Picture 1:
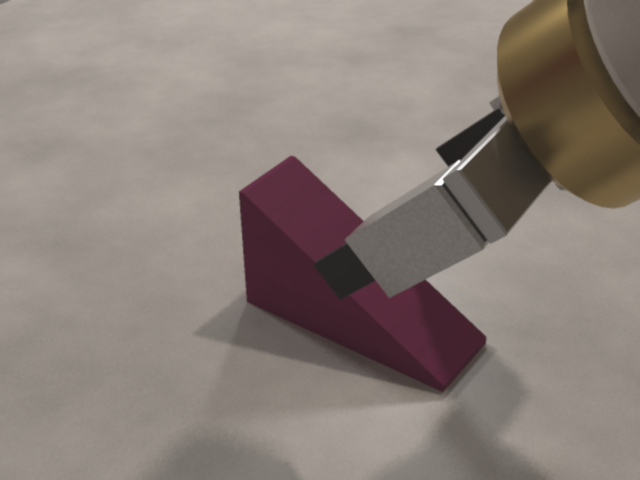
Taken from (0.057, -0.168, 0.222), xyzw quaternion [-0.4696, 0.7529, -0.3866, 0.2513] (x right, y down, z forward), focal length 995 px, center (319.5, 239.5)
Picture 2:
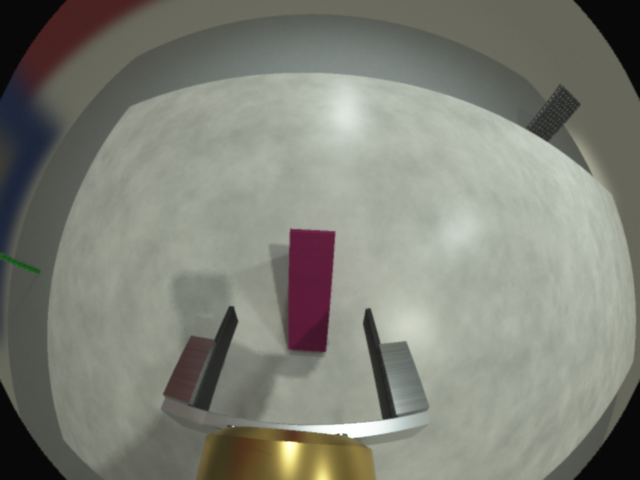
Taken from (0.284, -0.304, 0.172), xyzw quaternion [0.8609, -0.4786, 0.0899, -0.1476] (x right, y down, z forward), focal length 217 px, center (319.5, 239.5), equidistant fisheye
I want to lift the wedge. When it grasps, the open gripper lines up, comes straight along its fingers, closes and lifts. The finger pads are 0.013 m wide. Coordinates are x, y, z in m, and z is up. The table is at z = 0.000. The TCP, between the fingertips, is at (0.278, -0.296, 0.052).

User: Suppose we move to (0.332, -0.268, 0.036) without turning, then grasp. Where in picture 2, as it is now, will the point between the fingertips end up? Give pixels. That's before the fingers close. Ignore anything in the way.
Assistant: (308, 225)

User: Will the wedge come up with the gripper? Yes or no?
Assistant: Yes

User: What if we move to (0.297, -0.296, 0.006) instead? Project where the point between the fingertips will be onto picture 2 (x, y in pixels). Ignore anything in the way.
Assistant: (316, 296)

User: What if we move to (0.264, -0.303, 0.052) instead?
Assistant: (296, 344)

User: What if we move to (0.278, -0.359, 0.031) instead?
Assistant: (383, 363)
